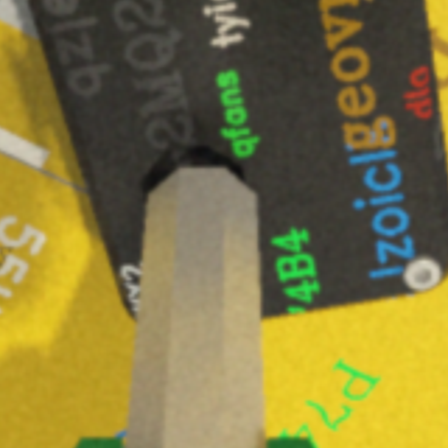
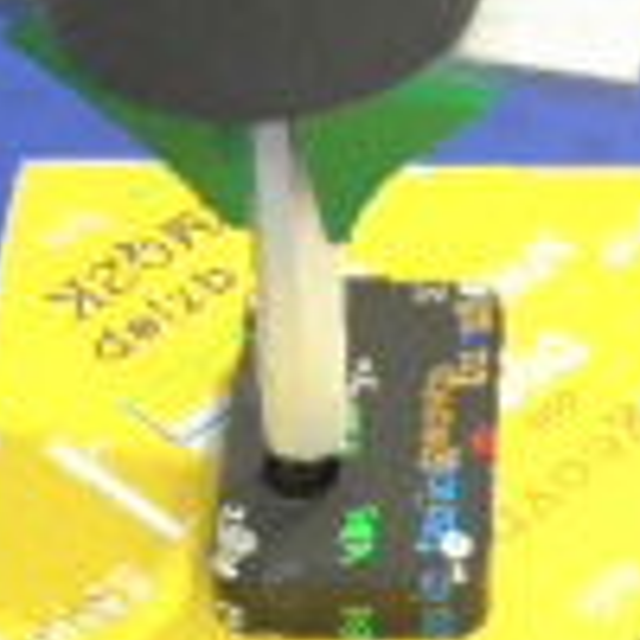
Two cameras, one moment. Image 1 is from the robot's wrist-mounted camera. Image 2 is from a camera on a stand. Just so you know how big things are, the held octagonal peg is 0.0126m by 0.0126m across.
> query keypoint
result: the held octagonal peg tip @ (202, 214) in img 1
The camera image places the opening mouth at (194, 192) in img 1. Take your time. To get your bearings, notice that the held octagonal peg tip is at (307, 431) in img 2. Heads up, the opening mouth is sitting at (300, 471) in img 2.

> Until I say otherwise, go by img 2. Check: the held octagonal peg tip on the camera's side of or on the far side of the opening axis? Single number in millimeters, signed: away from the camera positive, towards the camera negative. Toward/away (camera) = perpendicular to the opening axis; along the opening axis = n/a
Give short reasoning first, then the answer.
Img 2: leading end at (307, 431), opening at (300, 471)
Img 1: leading end at (202, 214), opening at (194, 192)
Let g be the gap along the axis, d the offset away from img 2's camera, and s the offset to the right in img 2
s ≈ 1.6 mm
In img 2 it looks 6.3 mm out along the axis: 0.72 g + 0.7 d = 6.3
In img 1 it looks 2.5 mm out along the axis: 0.53 g - 0.79 d - 0.32 s = 2.5
Solving: g = 7.5 mm, d = 1.2 mm
=> 1.2
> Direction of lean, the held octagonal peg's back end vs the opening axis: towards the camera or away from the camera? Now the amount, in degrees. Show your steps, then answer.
Leading end at (307, 431)
50 mm back along its center line: (289, 189)
If it were straight, that would be at (289, 189)
The difference has a component of 0.0 px away from the camera
At about 4.21 px/mm, that's 0.0 / 4.21 = 0.0 mm
Its back end leans asin(0.0 / 50) = 0° that way
=> 0°
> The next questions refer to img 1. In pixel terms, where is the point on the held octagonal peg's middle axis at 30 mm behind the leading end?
(198, 378)
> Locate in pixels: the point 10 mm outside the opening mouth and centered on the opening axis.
(193, 237)
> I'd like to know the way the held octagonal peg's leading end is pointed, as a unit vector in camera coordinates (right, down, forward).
[0.00, -0.53, 0.85]
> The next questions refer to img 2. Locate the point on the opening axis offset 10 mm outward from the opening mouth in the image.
(297, 426)
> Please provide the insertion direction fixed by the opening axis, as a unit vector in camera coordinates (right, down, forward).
[-0.02, 0.72, 0.69]
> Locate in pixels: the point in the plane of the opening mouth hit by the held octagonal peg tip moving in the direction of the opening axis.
(310, 464)
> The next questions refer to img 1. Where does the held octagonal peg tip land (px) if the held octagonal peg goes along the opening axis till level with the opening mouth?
(203, 180)
